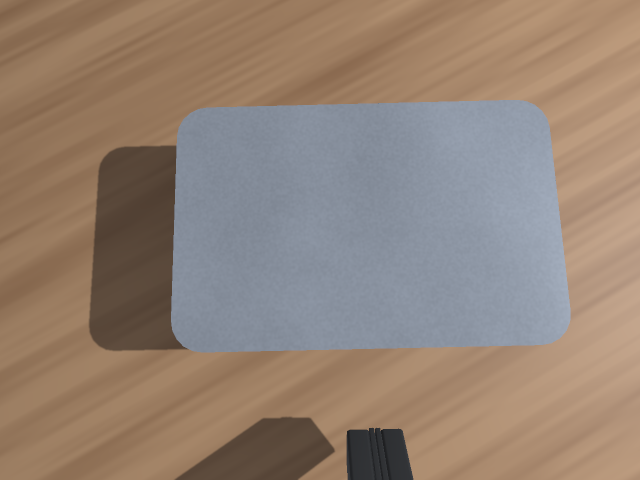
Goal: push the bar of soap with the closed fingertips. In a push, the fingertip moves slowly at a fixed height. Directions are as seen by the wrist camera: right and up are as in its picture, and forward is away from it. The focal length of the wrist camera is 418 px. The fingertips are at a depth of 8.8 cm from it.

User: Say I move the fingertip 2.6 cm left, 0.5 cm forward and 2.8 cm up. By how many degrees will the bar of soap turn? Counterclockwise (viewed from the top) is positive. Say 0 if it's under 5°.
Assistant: -17
